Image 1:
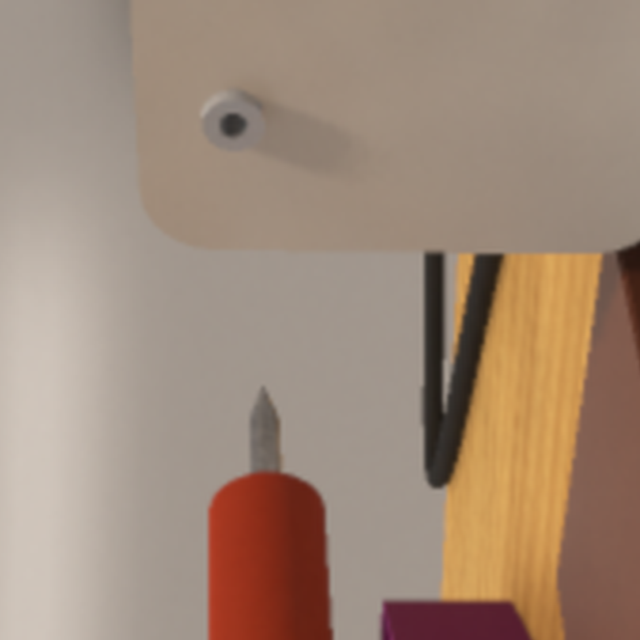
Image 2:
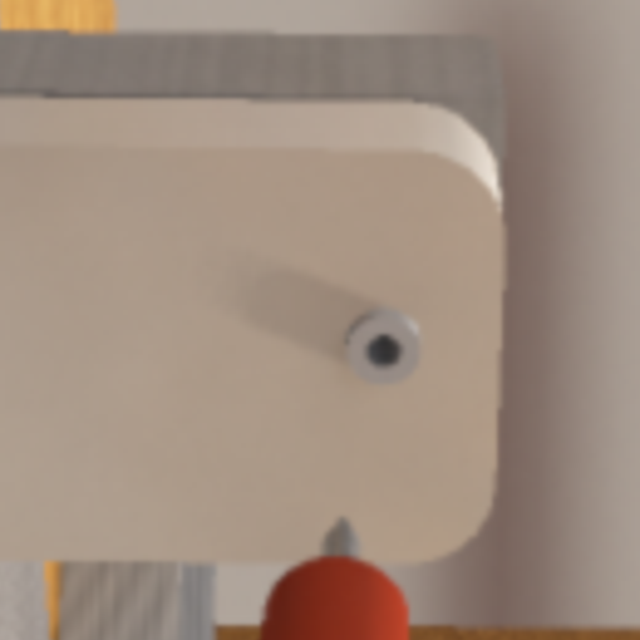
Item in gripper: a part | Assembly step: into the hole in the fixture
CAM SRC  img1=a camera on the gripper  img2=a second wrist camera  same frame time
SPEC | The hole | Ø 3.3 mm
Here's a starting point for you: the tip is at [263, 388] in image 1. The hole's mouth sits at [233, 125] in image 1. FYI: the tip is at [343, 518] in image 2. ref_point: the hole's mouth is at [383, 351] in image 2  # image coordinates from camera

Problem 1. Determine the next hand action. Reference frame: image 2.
Move the part 3.8 mm right and 3.8 mm farther from the camera. Then guide it straight in.
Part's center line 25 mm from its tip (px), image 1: [269, 586]
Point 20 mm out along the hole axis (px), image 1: [228, 235]
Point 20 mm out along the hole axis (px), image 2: [387, 448]
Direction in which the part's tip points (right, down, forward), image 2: [0.03, -0.36, 0.93]
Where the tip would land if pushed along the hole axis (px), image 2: [342, 315]
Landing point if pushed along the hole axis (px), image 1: [268, 153]
